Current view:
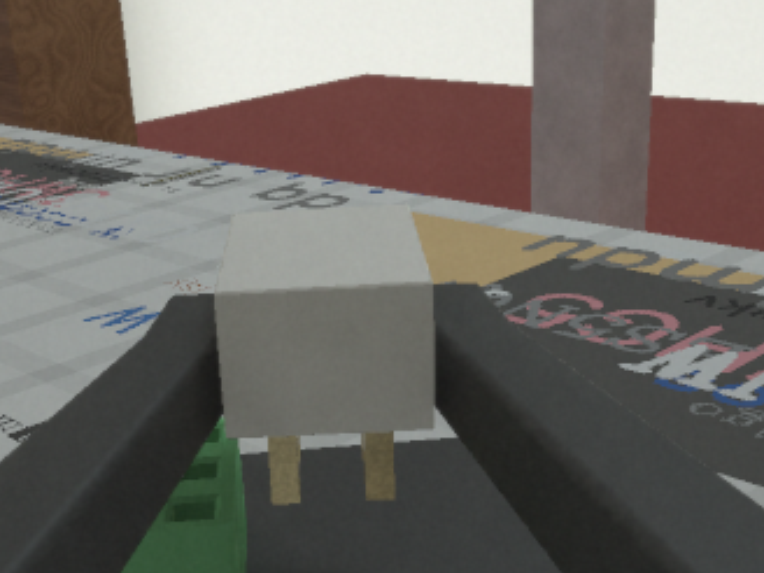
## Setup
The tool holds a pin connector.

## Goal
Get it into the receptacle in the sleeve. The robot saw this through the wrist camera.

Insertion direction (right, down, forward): [0.08, 0.91, 0.41]
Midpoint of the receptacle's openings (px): (154, 471)

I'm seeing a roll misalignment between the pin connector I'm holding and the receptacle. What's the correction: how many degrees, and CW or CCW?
2° CCW

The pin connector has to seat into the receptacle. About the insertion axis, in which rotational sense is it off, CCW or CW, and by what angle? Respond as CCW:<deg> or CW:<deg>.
CW:2
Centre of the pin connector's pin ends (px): (331, 455)
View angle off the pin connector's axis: 65°
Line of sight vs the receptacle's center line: 65°
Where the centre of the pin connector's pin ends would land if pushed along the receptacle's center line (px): (332, 469)

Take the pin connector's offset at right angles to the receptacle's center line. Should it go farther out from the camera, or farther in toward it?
Farther out from the camera, 5 mm.

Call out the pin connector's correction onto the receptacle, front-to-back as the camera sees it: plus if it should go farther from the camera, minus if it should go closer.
+5 mm

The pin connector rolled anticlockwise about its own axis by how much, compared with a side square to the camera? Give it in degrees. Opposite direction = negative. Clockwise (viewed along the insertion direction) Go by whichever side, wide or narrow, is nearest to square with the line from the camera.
0

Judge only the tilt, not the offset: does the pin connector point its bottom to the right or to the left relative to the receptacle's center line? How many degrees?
Left, 1°

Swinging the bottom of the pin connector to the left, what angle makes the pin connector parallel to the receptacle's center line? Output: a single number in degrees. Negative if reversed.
-1
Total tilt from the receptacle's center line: 1°
